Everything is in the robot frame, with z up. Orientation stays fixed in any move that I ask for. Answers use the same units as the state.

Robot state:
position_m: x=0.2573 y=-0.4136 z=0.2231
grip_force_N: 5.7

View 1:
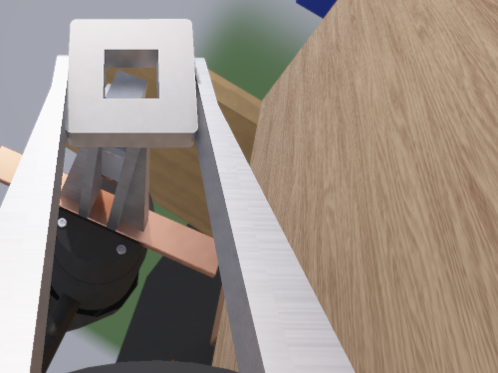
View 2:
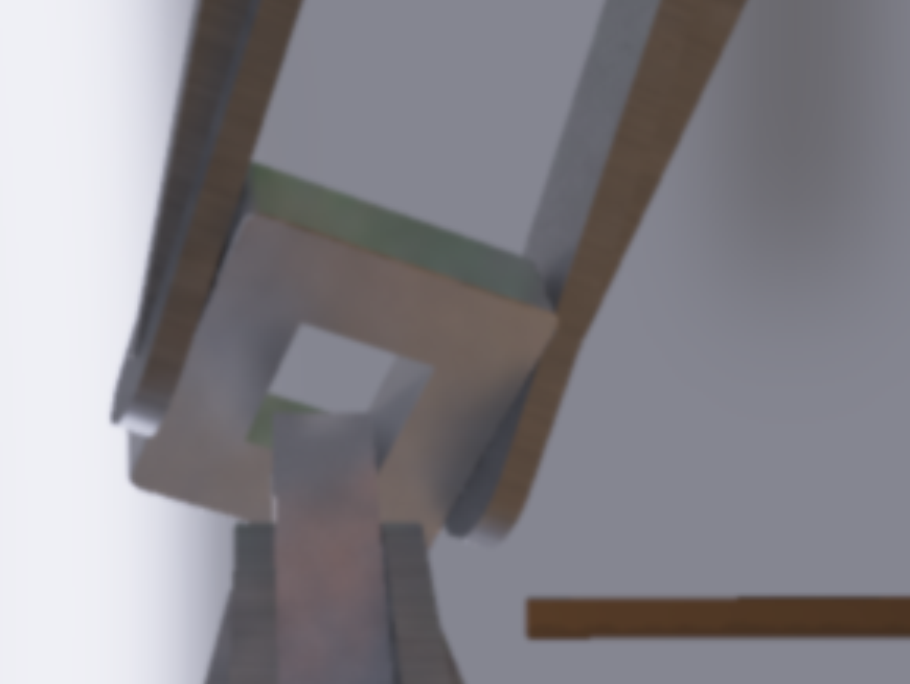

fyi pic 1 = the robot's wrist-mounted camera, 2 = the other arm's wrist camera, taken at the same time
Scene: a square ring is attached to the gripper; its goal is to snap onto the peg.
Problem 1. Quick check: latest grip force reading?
5.7 N

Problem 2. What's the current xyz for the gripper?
x=0.2573 y=-0.4136 z=0.2231

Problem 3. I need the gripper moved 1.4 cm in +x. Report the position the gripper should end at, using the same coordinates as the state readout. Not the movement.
x=0.2713 y=-0.4136 z=0.2231
